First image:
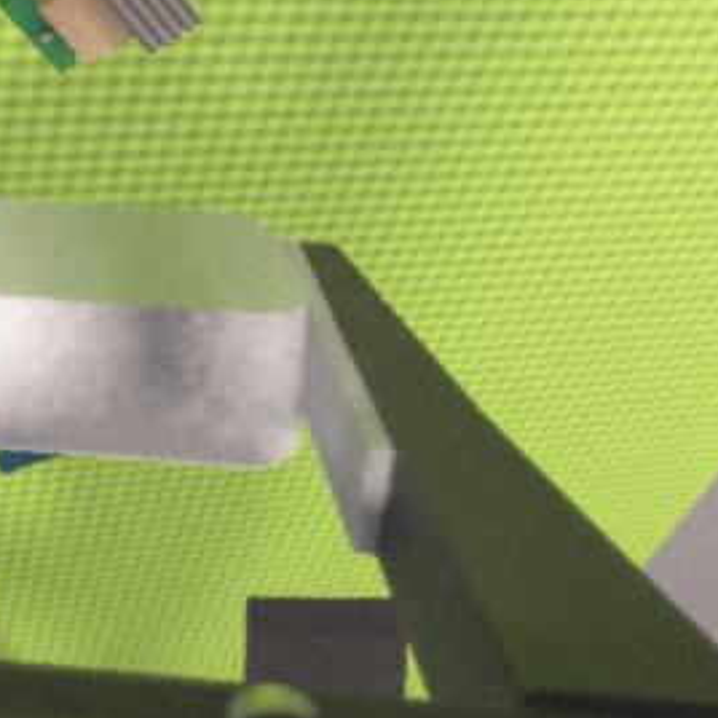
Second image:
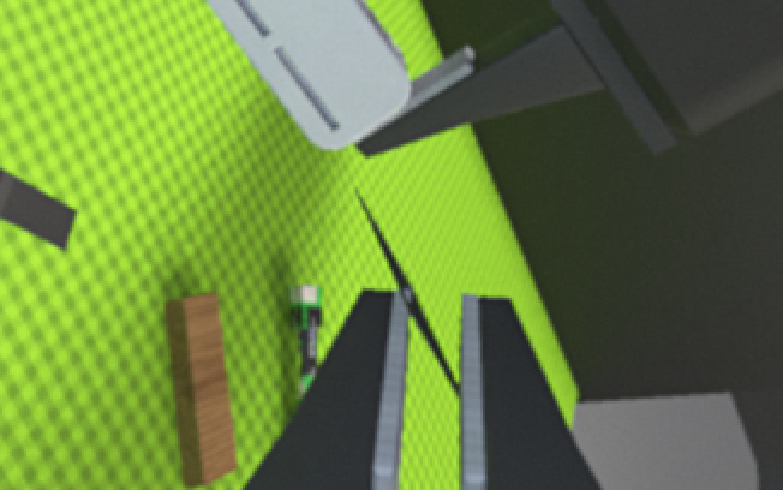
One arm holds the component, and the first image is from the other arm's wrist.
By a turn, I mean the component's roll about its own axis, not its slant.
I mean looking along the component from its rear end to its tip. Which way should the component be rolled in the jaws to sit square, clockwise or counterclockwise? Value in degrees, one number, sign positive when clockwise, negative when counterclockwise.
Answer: +30.5
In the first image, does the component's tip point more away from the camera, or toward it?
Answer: Toward
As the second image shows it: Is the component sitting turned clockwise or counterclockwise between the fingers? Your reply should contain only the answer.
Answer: Counterclockwise
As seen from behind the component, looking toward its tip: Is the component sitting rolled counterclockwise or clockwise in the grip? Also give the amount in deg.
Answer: Counterclockwise, 30.5°
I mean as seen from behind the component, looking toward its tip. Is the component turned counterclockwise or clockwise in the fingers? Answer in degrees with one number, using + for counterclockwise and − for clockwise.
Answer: +30.5
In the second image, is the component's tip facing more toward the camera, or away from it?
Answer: Away
